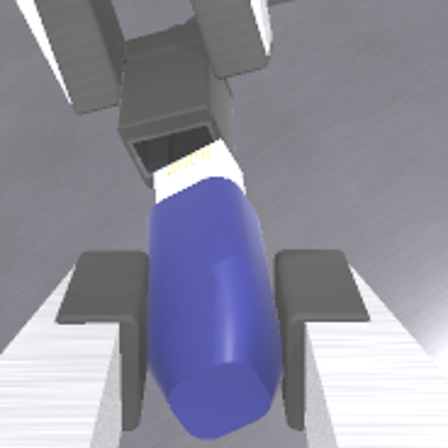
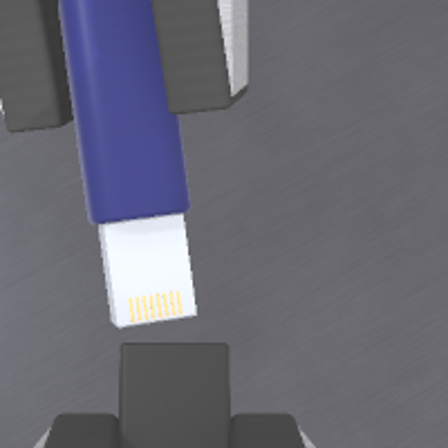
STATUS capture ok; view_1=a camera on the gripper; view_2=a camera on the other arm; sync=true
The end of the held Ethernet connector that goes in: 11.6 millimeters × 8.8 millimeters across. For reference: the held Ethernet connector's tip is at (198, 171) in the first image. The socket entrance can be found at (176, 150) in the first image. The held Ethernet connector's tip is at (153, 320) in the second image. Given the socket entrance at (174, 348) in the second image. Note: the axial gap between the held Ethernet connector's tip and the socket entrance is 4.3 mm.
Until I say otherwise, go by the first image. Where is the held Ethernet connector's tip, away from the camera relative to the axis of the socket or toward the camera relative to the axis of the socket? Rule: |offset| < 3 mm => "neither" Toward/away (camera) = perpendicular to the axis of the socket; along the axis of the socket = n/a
neither

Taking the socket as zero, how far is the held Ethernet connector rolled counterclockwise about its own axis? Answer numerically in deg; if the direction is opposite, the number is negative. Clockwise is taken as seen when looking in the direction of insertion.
+10

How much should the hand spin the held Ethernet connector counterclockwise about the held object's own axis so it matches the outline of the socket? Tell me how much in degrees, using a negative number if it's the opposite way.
-10

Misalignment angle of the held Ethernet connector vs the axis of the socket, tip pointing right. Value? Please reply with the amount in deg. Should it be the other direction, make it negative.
-2

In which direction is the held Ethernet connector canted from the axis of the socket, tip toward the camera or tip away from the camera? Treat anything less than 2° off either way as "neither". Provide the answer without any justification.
Away

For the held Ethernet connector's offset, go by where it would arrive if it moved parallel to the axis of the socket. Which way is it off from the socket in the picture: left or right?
Right

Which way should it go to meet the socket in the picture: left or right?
Left
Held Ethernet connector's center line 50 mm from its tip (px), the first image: (218, 383)
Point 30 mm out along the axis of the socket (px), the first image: (172, 301)
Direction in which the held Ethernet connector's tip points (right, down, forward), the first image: [-0.04, -0.42, 0.91]
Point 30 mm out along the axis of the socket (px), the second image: (174, 148)
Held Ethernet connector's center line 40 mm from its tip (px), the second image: (116, 45)
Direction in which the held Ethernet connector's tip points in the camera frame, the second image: [0.13, 0.99, 0.07]
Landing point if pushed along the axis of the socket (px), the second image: (153, 349)
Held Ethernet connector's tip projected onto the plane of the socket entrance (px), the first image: (198, 152)

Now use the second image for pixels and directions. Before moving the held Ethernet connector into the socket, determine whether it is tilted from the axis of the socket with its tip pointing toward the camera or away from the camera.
Away

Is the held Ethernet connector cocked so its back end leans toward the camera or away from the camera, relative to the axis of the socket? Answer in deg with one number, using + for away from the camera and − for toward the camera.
-15
